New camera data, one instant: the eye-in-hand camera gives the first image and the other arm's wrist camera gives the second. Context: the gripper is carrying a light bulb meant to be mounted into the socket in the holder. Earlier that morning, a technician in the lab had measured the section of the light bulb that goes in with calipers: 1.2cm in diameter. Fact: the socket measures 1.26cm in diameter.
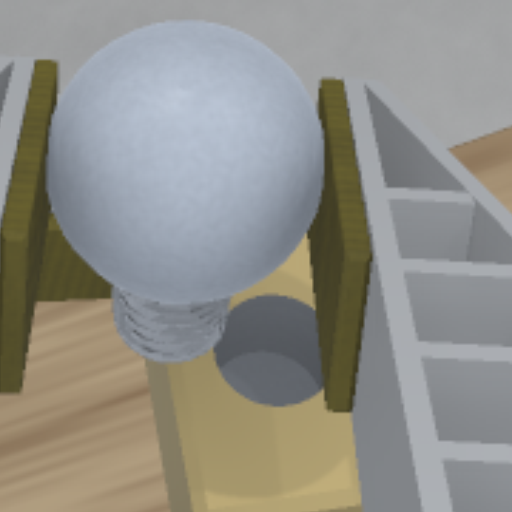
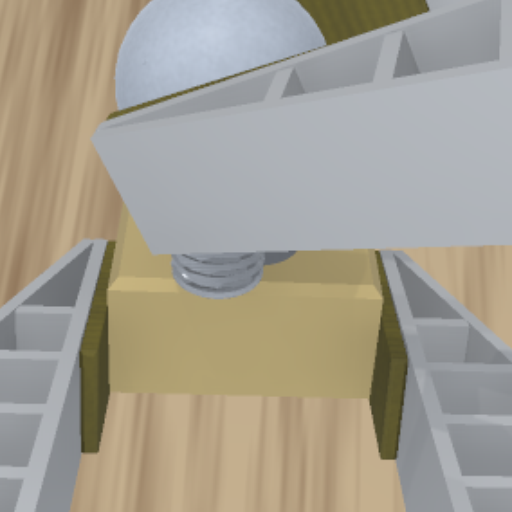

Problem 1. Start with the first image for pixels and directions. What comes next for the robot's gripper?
Move the light bulb 11 mm right and 1 mm to the near side. Then guide it straight in.
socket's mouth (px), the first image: (275, 349)
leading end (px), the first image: (170, 313)
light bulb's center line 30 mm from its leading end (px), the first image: (187, 140)
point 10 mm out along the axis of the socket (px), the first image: (285, 298)
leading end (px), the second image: (217, 273)
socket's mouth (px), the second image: (254, 239)
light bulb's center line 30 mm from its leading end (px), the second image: (226, 59)
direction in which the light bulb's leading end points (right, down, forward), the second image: [-0.08, 0.85, 0.52]
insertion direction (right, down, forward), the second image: [-0.08, 0.85, 0.52]
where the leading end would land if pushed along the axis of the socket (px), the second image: (217, 281)
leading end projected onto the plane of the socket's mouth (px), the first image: (169, 319)
